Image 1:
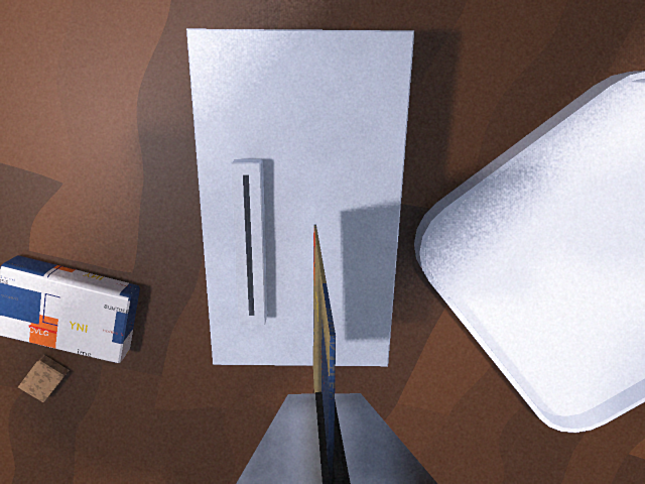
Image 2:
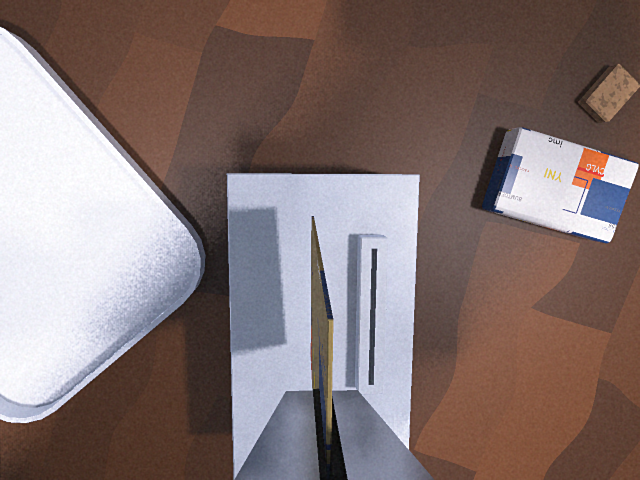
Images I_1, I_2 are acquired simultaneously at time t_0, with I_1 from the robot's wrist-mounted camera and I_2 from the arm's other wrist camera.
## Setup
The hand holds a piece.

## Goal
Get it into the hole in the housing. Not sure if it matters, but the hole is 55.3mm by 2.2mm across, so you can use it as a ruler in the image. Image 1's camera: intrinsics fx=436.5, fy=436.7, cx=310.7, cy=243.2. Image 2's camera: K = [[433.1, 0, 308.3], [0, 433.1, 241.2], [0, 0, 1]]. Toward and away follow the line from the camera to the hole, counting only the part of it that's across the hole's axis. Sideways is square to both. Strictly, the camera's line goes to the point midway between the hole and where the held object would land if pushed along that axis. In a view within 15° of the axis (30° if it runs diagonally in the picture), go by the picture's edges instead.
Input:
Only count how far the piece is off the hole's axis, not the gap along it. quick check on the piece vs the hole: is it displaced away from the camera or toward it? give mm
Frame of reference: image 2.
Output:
toward the camera, 23 mm
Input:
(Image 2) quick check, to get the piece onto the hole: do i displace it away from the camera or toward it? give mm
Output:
away from the camera, 23 mm
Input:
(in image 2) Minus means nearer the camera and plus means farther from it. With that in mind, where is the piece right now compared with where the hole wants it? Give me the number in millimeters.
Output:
-23 mm
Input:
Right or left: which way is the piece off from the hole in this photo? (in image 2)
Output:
It's off to the left.
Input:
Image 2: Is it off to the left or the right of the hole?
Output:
left
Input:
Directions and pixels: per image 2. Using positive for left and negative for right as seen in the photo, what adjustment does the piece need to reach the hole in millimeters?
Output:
-16 mm
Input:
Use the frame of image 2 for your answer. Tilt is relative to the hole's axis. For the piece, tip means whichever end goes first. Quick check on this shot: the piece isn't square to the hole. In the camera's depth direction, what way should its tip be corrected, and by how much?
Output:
Away from the camera, 5°
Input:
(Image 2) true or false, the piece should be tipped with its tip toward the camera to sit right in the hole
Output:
false
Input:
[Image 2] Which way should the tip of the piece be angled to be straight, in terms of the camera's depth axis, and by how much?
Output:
Away from the camera, 5°
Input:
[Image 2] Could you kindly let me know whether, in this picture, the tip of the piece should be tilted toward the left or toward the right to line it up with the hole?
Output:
The tip should be tilted toward the left.
